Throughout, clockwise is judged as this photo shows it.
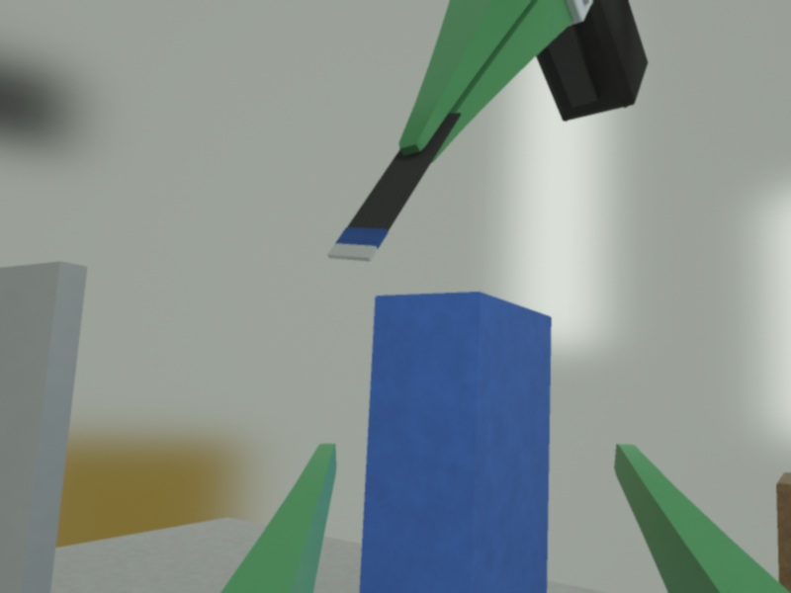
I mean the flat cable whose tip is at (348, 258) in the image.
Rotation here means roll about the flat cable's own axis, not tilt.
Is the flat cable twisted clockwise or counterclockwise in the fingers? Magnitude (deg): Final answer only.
12° clockwise
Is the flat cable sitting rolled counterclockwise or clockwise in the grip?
Clockwise
